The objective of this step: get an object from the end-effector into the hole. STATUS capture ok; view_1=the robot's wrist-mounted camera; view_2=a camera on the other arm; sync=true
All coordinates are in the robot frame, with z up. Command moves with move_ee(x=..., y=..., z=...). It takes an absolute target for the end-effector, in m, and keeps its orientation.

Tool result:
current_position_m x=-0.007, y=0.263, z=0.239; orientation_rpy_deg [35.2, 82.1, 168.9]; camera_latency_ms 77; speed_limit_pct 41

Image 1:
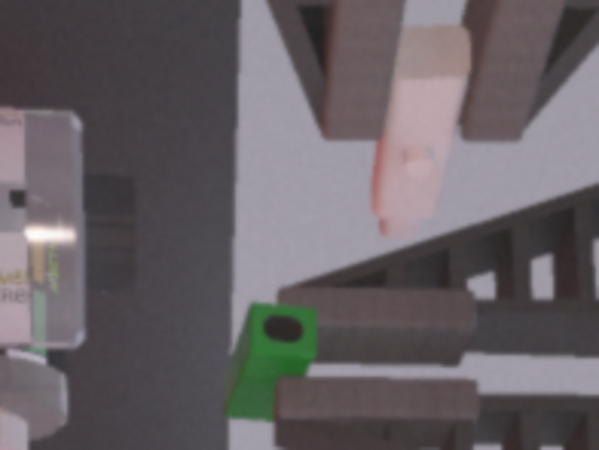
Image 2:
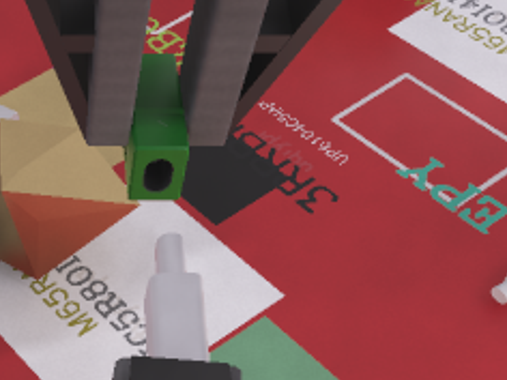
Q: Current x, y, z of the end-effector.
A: x=-0.007, y=0.263, z=0.239

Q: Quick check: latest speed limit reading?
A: 41%

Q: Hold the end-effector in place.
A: move_ee(x=-0.007, y=0.263, z=0.239)
